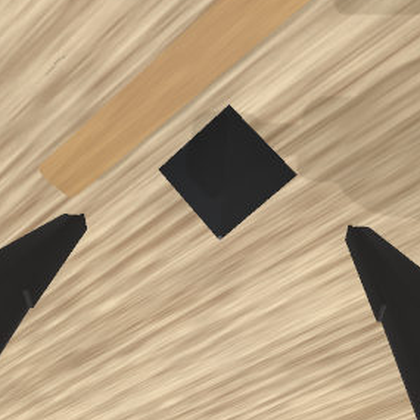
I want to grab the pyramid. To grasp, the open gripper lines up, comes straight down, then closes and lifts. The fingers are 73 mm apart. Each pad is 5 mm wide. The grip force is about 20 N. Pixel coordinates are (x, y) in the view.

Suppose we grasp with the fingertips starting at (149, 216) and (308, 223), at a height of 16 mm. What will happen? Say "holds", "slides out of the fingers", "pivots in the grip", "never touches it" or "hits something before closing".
slides out of the fingers
